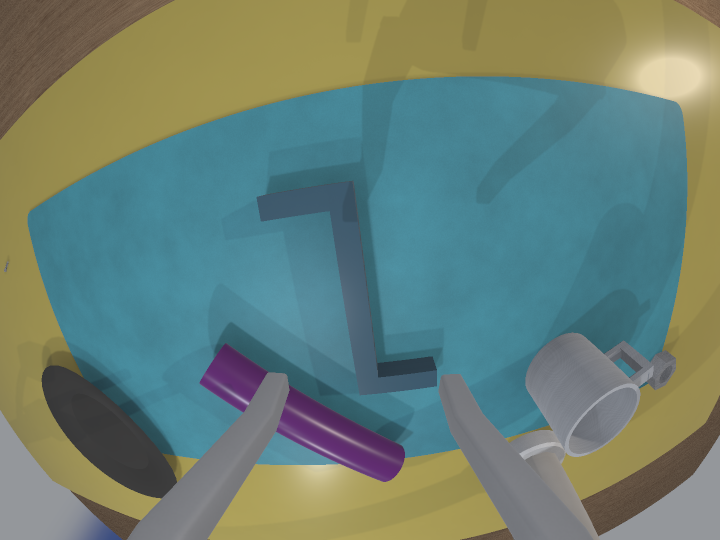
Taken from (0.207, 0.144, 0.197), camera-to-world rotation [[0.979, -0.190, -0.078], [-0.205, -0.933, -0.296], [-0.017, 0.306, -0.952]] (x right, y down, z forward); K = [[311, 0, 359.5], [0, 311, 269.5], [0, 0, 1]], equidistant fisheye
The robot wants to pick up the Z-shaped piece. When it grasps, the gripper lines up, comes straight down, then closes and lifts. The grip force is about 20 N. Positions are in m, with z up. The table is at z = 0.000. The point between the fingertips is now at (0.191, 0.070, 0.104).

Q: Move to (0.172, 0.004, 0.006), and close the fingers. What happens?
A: A finger hits the Z-shaped piece on the way in.

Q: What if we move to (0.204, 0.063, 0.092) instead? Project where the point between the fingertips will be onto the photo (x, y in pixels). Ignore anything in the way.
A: (397, 374)
